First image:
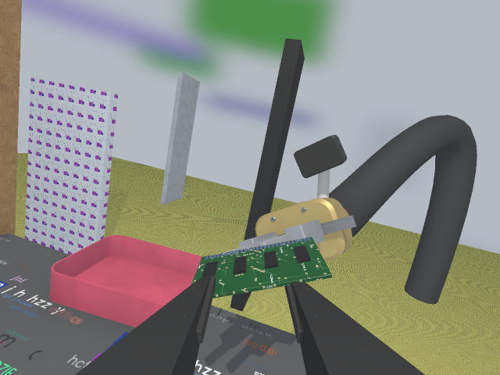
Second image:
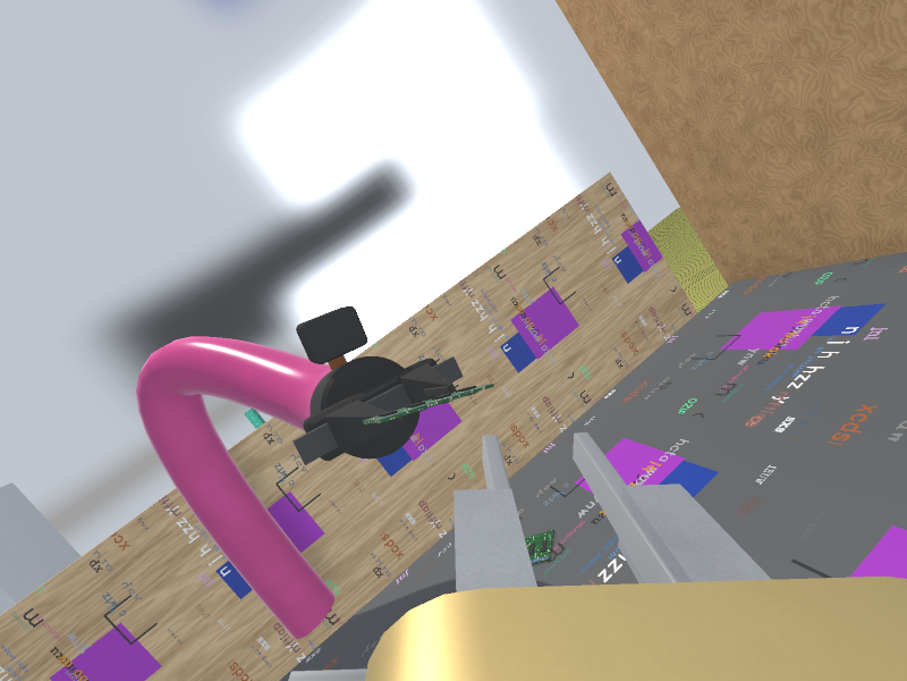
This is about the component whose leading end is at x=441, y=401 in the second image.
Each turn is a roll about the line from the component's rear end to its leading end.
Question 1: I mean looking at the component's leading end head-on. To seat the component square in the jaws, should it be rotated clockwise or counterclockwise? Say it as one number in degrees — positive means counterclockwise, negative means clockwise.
11

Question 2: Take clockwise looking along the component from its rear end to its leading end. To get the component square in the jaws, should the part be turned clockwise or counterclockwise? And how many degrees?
Clockwise, 11°

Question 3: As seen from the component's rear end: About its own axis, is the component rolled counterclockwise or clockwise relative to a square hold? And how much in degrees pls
Counterclockwise, 11°
